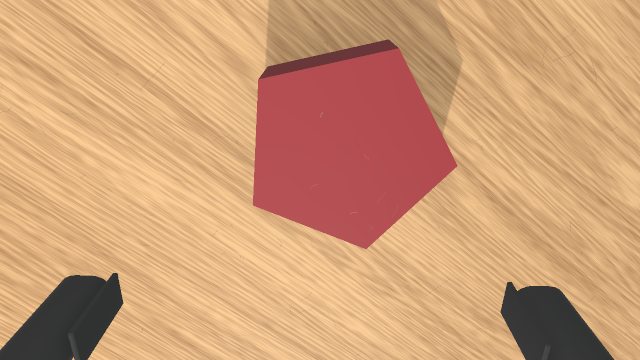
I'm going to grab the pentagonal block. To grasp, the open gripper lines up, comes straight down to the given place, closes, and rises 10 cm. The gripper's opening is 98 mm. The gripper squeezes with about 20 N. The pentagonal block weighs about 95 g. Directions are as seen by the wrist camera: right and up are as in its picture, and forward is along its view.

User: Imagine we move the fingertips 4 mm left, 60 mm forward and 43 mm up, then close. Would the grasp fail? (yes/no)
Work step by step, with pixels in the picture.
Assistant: Open fingertips: [178, 140] and [429, 146]
Their height above the table: 13 mm
Way in: a finger hits the pentagonal block at [441, 146].
Answer: yes
